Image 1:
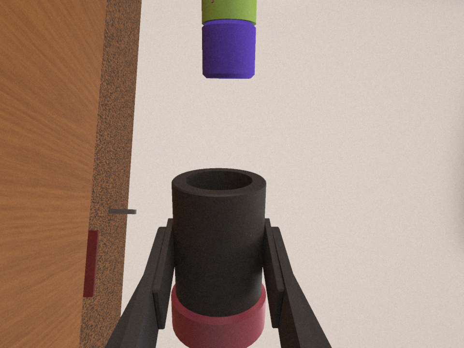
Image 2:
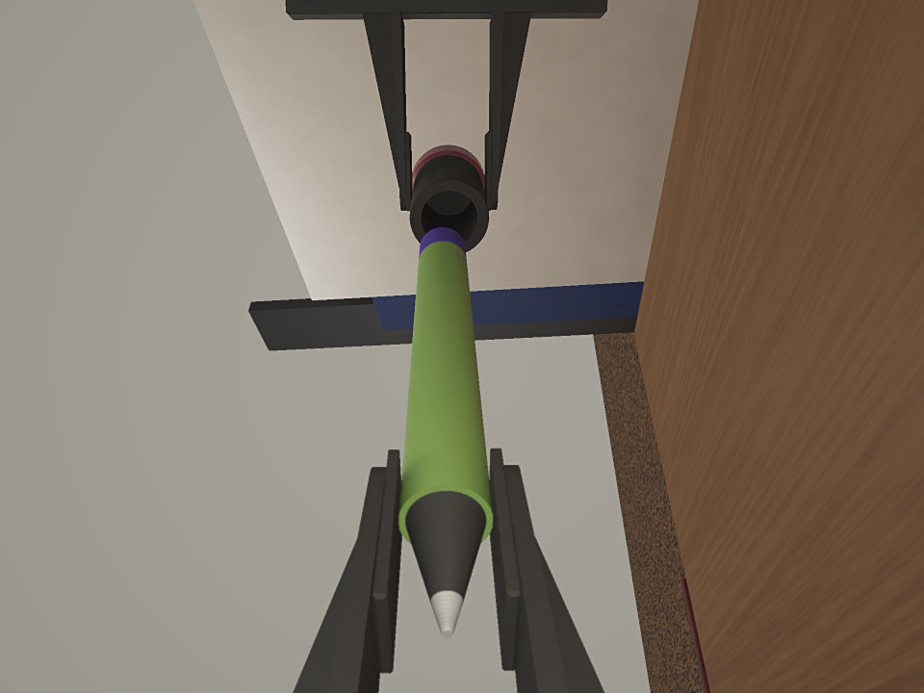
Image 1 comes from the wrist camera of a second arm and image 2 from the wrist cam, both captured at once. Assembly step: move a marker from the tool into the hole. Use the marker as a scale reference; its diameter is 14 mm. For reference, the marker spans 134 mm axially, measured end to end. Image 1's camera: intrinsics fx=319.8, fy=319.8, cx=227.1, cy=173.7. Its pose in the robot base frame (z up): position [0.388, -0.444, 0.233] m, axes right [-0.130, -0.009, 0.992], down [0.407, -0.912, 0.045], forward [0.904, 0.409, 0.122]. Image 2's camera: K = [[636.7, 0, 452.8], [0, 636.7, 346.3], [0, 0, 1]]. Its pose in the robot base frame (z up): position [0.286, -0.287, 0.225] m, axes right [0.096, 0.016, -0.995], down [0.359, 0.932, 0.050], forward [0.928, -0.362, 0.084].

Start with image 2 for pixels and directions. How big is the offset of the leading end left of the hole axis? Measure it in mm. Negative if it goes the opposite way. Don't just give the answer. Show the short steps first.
Leading end at (442, 248), hole at (449, 218)
Gap along the axis ≈ 28.3 mm
Pushed straight in, it lands at (442, 219)
Its miss has a component of 7.1 px left
Scale that way ≈ 2.91 px/mm
Offset = 7.1 / 2.91 = 2.4 mm
Answer: 2.4
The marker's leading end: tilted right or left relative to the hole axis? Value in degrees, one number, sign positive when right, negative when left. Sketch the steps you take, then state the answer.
Leading end at (442, 248)
50 mm back along its center line: (443, 322)
If it were straight, that would be at (442, 321)
The difference has a component of 0.4 px right
At about 4.23 px/mm, that's 0.4 / 4.23 = 0.1 mm
Its back end leans asin(0.1 / 50) = 0° that way
Answer: 0
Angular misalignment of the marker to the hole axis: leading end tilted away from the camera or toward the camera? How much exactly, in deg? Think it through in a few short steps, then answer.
If it were straight, the marker would be seen about 20° from end-on
It's seen about 20° from end-on
Its back end leans 20 - 20 = 0°
Answer: 0 degrees
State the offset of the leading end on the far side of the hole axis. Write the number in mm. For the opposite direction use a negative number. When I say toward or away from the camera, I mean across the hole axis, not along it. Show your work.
Image 2: leading end at (442, 248), hole at (449, 218)
Image 1: leading end at (228, 78), hole at (219, 179)
Let g be the gap along the axis, d the offset away from image 2's camera, and s the offset to the right in image 2
s ≈ -2.4 mm
In image 2 it looks 8.7 mm out along the axis: 0.3 g + 0.95 d + 0.02 s = 8.7
In image 1 it looks 27.2 mm out along the axis: 0.96 g + 0.29 d = 27.2
Solving: g = 28.2 mm, d = 0.3 mm
Answer: 0.3
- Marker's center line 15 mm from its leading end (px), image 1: (229, 17)
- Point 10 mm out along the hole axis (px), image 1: (219, 145)
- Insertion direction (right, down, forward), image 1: [-0.01, 0.96, 0.27]
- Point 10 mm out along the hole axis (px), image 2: (449, 228)
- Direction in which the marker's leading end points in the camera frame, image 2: [-0.02, -0.49, 0.87]
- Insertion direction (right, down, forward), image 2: [-0.02, -0.48, 0.88]
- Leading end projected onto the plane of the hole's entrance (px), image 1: (227, 179)
